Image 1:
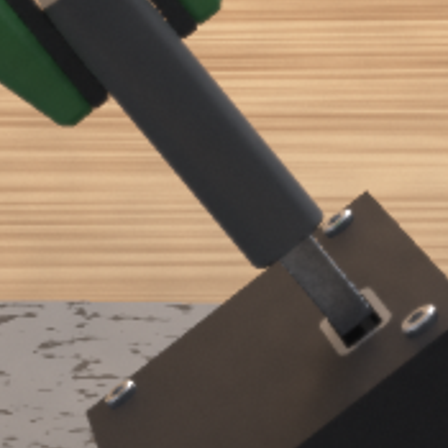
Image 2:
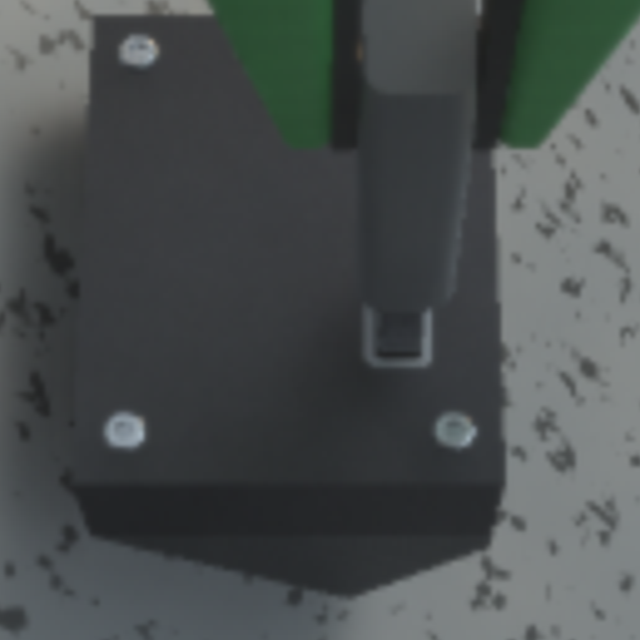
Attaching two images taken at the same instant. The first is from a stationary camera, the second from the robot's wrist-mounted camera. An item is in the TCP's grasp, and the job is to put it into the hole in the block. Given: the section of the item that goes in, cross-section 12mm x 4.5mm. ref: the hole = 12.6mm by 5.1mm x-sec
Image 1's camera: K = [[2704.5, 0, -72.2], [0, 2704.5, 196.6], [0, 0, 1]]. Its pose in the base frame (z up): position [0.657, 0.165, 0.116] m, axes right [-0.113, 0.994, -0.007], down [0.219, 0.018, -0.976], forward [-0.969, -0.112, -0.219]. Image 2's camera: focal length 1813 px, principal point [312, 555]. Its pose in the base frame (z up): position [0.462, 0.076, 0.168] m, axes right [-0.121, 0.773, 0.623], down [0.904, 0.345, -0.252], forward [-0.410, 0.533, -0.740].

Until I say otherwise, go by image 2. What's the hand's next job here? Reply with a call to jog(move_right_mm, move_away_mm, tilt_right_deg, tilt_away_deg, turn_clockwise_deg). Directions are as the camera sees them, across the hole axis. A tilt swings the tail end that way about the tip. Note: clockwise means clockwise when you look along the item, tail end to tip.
jog(-0.2, 0.2, 1, 0, 0)
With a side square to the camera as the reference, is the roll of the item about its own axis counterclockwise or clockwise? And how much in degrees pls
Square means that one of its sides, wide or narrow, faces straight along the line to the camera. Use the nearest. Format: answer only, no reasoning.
4 degrees counterclockwise
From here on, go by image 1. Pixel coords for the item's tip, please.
[348, 311]
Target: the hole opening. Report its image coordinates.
[355, 321]
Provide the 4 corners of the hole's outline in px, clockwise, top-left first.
[327, 320], [361, 293], [384, 321], [348, 350]
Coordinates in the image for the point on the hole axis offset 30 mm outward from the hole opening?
[193, 121]
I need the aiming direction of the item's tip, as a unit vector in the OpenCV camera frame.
[0.64, 0.74, 0.20]
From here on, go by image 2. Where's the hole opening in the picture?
[397, 306]
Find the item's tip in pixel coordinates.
[399, 301]
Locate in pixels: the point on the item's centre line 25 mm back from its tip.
[408, 181]
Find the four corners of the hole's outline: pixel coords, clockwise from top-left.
[373, 254], [420, 254], [422, 359], [375, 359]
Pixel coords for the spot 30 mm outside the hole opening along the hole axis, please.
[411, 160]
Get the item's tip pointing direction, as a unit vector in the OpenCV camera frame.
[0.01, 0.32, 0.95]
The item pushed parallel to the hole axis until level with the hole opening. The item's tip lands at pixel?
[399, 307]
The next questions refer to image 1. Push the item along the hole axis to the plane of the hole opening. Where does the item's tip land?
[356, 320]
